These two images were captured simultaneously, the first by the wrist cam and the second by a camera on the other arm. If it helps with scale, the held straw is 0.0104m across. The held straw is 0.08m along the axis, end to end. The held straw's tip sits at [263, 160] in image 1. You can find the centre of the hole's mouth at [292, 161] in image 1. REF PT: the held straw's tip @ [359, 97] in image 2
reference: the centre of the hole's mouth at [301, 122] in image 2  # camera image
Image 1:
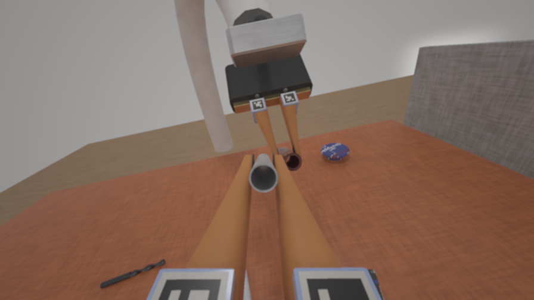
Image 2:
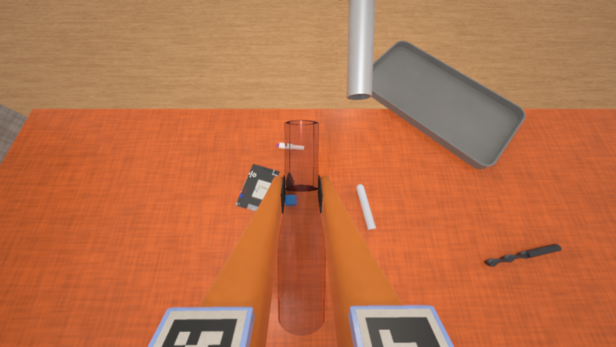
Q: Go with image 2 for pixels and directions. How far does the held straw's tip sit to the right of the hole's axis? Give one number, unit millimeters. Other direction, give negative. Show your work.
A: Tip at [359, 97], hole at [301, 122]
Gap along the axis ≈ 9.7 mm
Pushed straight in, it lands at [358, 120]
Its miss has a component of 56.5 px right
Scale that way ≈ 2.25 px/mm
Offset = 56.5 / 2.25 = 25.1 mm
Answer: +25.1
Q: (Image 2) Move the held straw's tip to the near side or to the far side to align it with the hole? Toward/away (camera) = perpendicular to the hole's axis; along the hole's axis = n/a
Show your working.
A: Tip at [359, 97], hole at [301, 122]
Gap along the axis ≈ 9.7 mm
Pushed straight in, it lands at [358, 120]
Its miss has a component of 1.5 px to the near side
Scale that way ≈ 0.34 px/mm
Offset = 1.5 / 0.34 = 4.4 mm
Answer: far side
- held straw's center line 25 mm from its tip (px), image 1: [263, 163]
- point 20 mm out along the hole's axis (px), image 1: [297, 164]
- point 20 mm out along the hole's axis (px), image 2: [301, 77]
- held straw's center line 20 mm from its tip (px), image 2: [360, 47]
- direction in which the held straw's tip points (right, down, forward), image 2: [0.00, 0.99, 0.10]
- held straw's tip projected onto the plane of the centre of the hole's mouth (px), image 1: [263, 159]
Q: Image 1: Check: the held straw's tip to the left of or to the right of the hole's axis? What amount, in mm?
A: left, 25.4 mm
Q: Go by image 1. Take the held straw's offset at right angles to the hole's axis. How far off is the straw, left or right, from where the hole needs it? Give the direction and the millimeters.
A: 25.4 mm left
